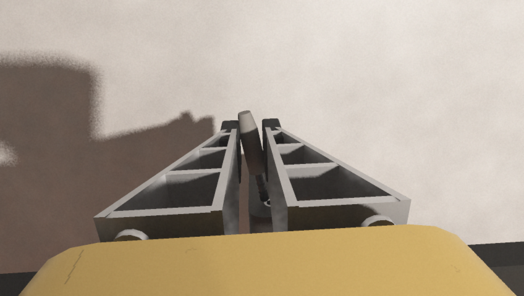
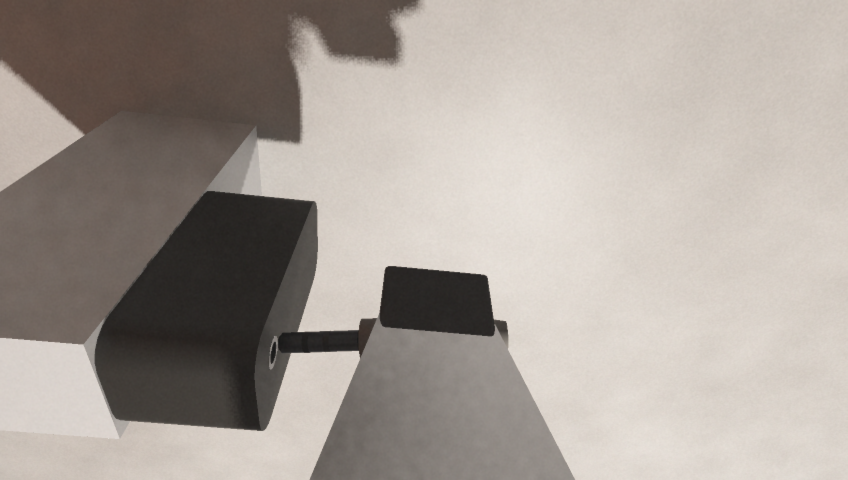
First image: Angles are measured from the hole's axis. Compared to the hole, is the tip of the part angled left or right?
Right.

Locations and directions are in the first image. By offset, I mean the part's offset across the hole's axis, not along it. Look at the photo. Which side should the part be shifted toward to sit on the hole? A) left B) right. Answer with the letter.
B

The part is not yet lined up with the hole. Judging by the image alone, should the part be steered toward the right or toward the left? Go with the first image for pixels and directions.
Toward the right
